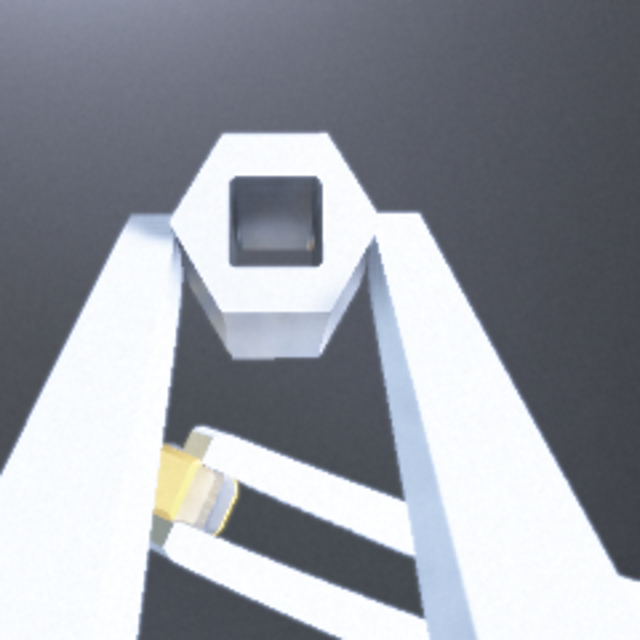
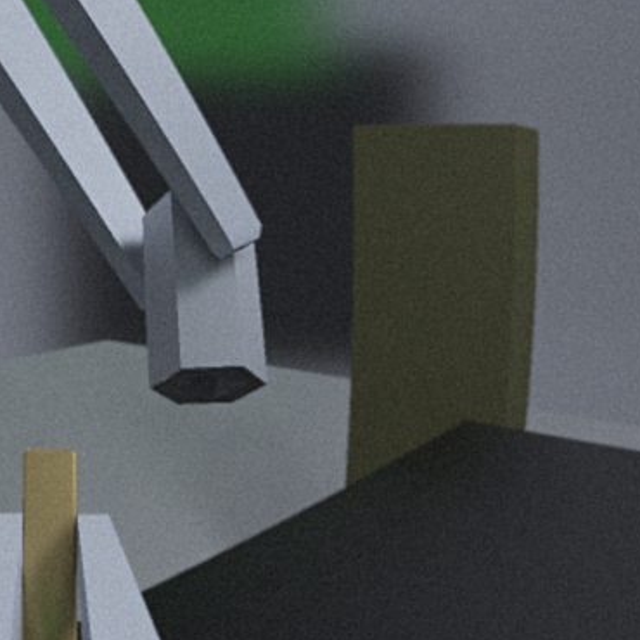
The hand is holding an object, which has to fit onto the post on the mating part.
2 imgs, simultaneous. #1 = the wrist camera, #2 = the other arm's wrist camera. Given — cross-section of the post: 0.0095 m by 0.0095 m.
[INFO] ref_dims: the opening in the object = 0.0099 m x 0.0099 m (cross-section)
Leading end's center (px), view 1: [274, 285]
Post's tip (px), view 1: [154, 476]
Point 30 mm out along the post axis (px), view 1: [132, 465]
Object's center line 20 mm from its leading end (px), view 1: [275, 254]
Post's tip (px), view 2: [50, 454]
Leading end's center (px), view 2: [208, 387]
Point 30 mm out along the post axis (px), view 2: [51, 306]
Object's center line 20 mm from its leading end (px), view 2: [202, 290]
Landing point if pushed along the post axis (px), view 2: [212, 446]
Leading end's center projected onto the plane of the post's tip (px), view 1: [274, 300]
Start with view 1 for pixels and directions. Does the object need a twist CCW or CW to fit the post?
It needs a 24° twist CW.
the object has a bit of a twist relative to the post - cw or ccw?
ccw
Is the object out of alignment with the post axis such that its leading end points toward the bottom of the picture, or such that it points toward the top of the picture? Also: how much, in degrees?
0 deg
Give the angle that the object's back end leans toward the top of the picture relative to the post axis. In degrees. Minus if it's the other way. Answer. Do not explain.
0
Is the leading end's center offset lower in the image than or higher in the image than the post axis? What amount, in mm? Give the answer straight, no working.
Higher, 24.9 mm
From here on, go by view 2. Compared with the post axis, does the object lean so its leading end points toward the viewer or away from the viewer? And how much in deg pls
0 deg
